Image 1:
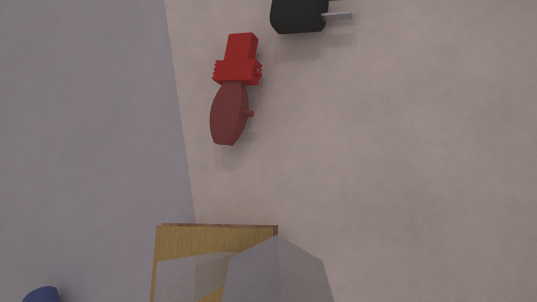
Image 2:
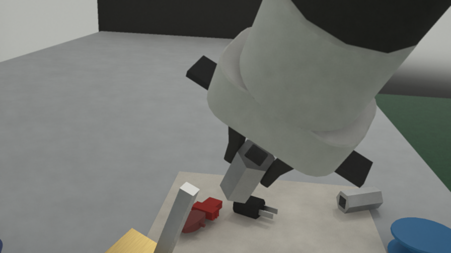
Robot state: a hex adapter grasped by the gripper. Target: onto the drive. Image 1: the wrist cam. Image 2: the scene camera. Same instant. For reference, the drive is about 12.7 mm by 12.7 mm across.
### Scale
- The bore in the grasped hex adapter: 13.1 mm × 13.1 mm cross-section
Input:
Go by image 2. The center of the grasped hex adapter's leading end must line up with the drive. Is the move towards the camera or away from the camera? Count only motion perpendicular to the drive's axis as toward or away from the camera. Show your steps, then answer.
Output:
Image 2: leading end at [236, 188], drive at [189, 188]
Image 1: leading end at [275, 282], drive at [174, 282]
Let g be the gap along the axis, d the offset away from image 2's camera, and s the offset to the right in image 2
s ≈ 33.1 mm
In image 2 it looks 13.7 mm out along the axis: 0.84 g + 0.55 d - 0.03 s = 13.7
In image 1 it looks 8.1 mm across the axis (down is positive): -0.99 d + 0.17 s = 8.1
Solving: g = 19.1 mm, d = -2.5 mm
Answer: away

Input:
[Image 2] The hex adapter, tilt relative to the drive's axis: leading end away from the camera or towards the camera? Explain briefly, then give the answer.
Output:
If it were straight, the hex adapter would be seen about 59° from end-on
It's seen about 33° from end-on
Its back end leans 59 - 33 = 26° towards the camera, so its leading end points away from the camera
Answer: away

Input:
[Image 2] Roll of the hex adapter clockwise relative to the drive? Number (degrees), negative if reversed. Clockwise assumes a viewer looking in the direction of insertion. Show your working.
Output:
Across its leading end, its midline runs from [224, 179] to [249, 197]
Matched to the drive, that would run from [223, 179] to [249, 197]
So it's rolled about 2° clockwise
Answer: 2
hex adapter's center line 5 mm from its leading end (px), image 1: [275, 294]
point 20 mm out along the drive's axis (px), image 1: [149, 291]
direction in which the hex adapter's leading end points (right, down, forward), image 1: [0.00, -0.22, 0.98]
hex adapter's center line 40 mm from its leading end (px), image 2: [252, 161]
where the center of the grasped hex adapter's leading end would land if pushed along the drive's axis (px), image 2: [227, 207]
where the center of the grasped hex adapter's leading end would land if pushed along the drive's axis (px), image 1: [280, 275]

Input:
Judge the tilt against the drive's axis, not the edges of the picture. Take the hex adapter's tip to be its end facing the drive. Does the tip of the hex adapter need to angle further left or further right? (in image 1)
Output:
Further right

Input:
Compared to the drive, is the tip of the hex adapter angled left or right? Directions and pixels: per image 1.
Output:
Left.
